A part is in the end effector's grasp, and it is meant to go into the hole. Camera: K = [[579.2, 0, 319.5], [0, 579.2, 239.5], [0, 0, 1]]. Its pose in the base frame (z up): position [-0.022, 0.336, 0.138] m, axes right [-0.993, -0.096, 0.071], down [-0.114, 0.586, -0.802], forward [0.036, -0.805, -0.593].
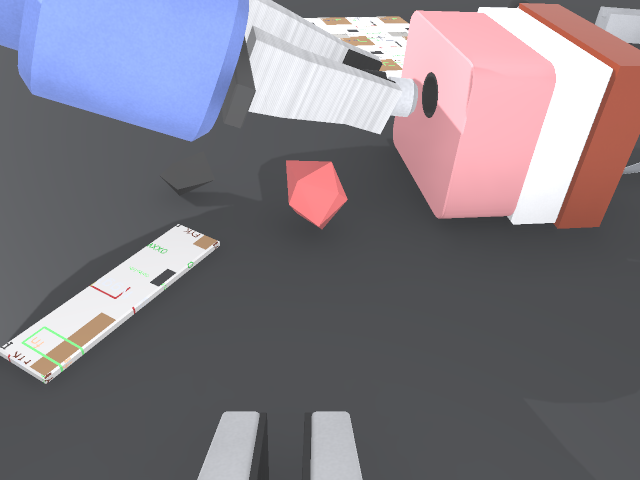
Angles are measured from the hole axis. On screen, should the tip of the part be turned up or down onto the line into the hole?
up

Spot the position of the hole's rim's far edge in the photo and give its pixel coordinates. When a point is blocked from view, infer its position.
(423, 95)

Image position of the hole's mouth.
(429, 95)

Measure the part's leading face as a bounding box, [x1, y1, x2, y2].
[410, 85, 418, 111]

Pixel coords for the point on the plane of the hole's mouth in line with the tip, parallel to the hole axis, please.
(432, 98)

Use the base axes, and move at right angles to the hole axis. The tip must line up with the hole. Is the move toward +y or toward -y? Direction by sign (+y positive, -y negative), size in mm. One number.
-3.4

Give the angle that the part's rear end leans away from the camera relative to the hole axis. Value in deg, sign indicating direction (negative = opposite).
5

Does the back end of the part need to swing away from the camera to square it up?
No

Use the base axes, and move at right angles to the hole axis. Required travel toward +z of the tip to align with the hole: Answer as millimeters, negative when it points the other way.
0.0

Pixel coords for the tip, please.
(414, 98)

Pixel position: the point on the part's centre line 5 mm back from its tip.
(402, 97)

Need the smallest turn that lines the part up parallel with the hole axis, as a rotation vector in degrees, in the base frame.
[-1, 3, 7]

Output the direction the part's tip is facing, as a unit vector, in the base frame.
[-0.99, -0.14, -0.05]

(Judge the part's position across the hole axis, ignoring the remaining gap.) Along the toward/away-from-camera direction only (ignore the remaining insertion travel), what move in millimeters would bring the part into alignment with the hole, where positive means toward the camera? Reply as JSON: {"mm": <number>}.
{"mm": -3.2}

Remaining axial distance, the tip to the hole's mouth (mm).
8.0 mm

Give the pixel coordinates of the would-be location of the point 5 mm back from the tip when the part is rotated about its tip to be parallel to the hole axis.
(402, 98)

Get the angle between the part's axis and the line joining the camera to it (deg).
76°
